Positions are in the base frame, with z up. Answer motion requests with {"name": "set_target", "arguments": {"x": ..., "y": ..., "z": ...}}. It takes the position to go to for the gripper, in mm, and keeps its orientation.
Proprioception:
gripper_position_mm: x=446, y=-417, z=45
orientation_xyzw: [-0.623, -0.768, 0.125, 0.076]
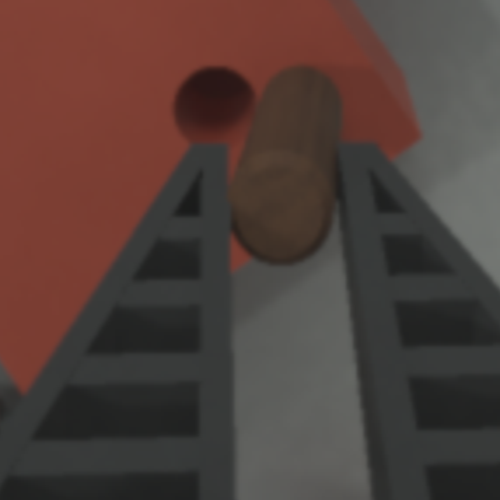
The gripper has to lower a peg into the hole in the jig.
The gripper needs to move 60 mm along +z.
{"name": "set_target", "arguments": {"x": 446, "y": -417, "z": 105}}
